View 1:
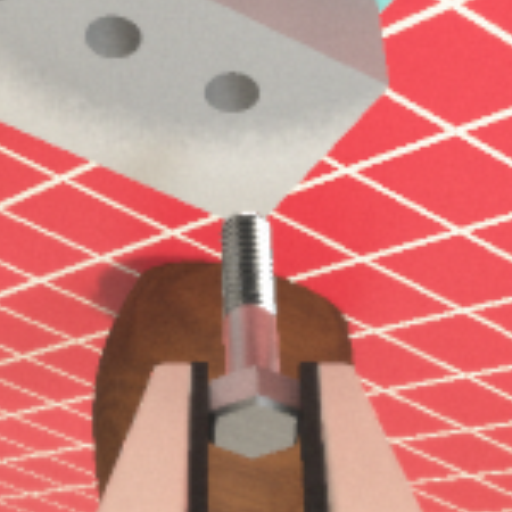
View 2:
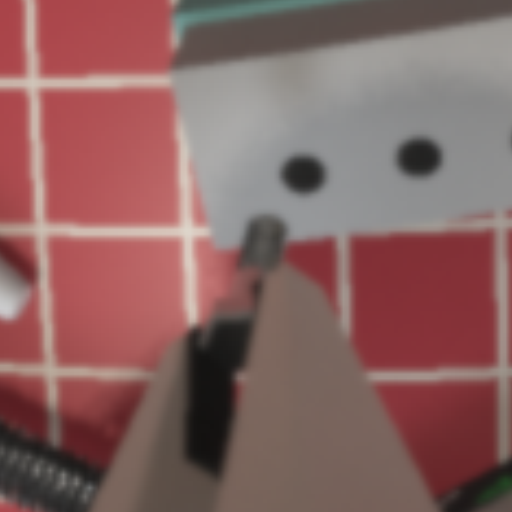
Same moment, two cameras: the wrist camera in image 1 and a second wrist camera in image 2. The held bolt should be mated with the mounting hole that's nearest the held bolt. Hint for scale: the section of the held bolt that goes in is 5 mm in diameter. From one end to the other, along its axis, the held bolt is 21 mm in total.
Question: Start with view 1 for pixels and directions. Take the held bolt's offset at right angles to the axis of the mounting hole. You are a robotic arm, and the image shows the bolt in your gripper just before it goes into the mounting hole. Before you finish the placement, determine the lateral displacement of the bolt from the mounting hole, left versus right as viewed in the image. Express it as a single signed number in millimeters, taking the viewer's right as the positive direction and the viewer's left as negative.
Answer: +1.2 mm

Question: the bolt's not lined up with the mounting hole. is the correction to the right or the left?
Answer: to the left

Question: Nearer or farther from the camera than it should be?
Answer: farther

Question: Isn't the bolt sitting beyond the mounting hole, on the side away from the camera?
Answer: Yes
